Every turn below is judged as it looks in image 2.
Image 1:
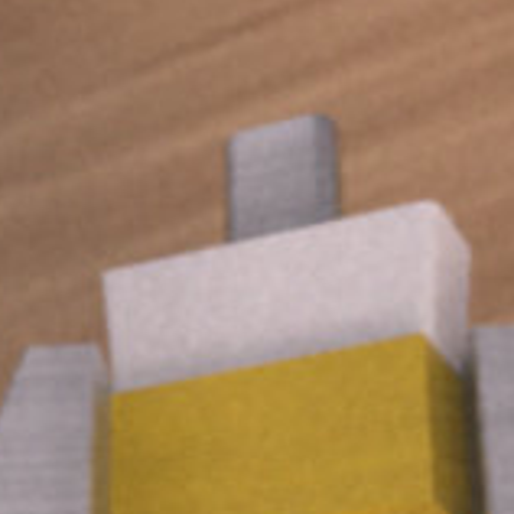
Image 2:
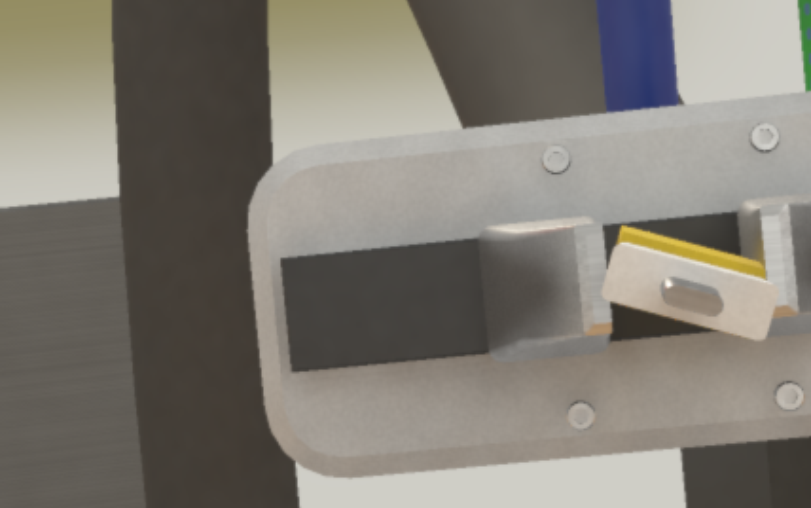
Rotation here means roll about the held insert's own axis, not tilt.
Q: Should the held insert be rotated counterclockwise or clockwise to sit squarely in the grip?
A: Counterclockwise
